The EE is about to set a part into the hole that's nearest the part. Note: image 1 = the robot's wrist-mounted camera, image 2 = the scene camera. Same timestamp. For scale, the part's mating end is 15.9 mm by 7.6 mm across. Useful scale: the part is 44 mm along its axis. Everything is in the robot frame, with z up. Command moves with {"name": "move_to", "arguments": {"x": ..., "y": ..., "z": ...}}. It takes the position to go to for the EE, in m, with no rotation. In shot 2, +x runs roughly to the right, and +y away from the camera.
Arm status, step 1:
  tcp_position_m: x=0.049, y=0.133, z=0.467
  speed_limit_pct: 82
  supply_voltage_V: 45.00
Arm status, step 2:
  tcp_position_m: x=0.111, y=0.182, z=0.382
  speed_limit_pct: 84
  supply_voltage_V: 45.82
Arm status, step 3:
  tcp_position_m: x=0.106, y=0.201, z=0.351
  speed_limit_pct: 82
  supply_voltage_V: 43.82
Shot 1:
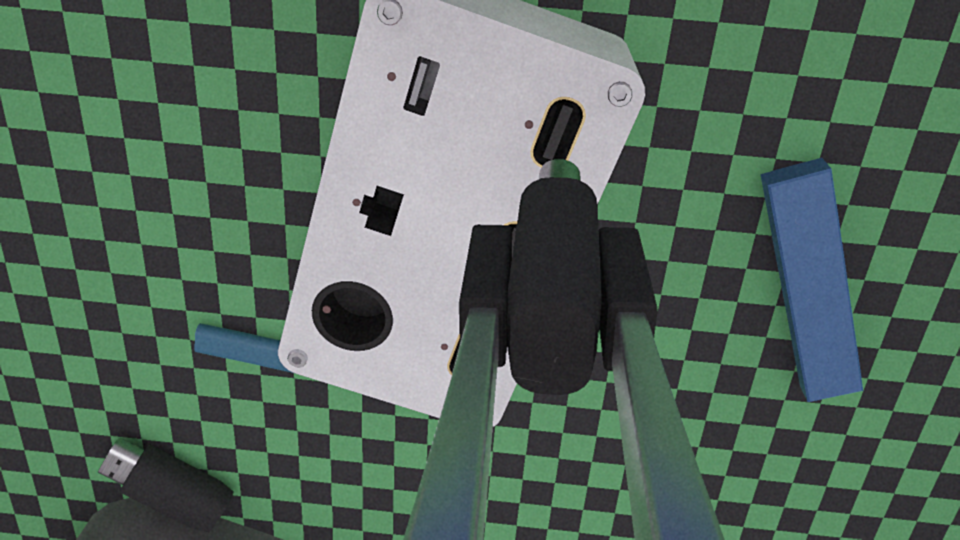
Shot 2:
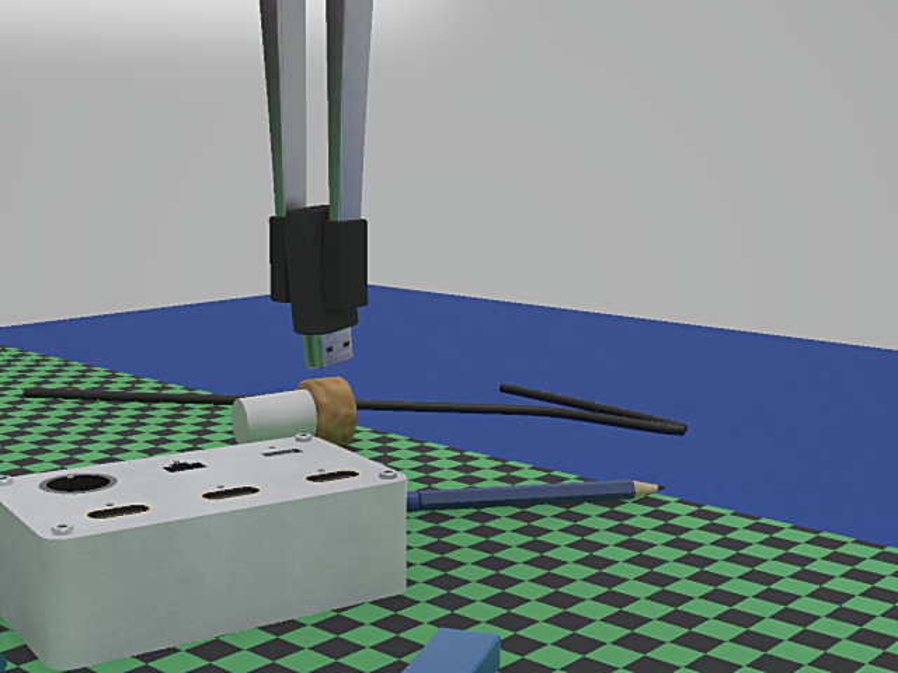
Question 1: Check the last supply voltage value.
43.82 V
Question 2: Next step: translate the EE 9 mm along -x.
{"name": "move_to", "arguments": {"x": 0.097, "y": 0.201, "z": 0.351}}
